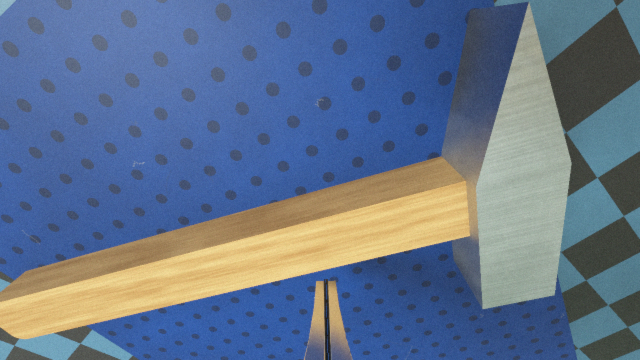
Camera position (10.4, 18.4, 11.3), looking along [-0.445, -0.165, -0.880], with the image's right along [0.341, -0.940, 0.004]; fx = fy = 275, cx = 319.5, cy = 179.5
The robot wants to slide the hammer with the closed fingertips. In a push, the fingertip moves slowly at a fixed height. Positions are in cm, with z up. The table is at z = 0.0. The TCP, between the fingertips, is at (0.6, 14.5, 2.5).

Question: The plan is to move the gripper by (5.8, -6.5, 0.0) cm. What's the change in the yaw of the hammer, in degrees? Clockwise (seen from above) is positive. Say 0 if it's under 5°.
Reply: -17

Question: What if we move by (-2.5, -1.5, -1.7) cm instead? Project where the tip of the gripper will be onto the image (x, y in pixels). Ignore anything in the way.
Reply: (335, 300)

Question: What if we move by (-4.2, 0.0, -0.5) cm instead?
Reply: (299, 331)

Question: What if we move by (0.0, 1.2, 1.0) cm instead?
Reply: (300, 302)

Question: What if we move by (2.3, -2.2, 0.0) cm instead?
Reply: (390, 267)
